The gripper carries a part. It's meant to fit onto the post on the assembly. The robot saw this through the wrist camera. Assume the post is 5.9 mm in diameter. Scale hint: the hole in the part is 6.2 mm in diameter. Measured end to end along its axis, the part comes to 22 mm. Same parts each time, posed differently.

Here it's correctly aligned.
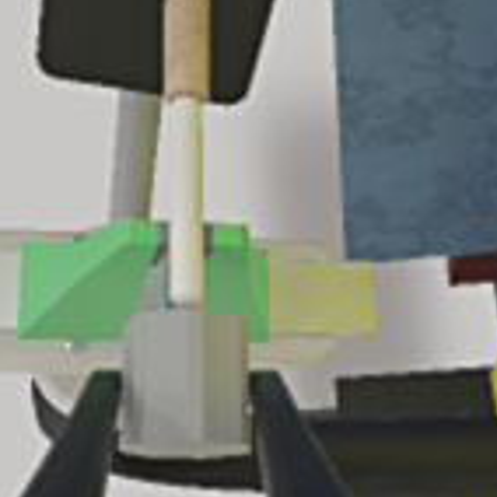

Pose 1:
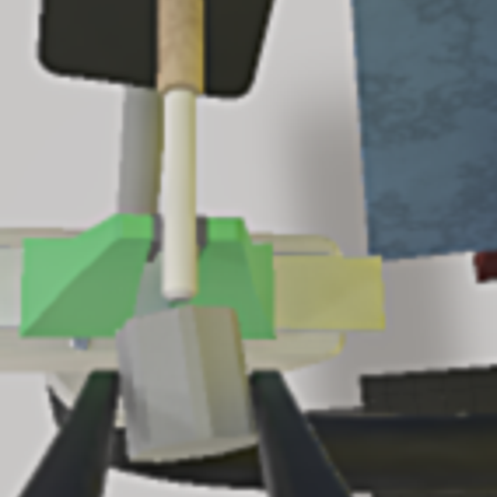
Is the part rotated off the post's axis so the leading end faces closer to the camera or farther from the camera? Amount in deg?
0°
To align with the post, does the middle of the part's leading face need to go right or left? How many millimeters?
0 mm
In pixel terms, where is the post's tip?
(180, 300)
